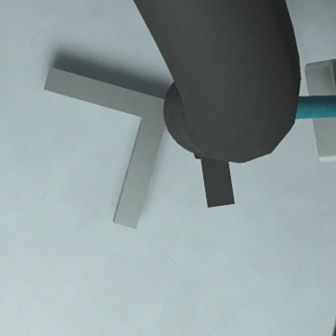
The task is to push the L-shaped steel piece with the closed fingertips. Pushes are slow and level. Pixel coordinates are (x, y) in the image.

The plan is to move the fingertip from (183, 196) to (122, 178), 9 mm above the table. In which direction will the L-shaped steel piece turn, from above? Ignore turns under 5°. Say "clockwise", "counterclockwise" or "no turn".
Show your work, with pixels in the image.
In the image, it goes mostly left.
The center of mass is at (121, 131).
The push's line passes below the center of mass.
Pushing left, below the center of mass, turns it clockwise.
Answer: clockwise
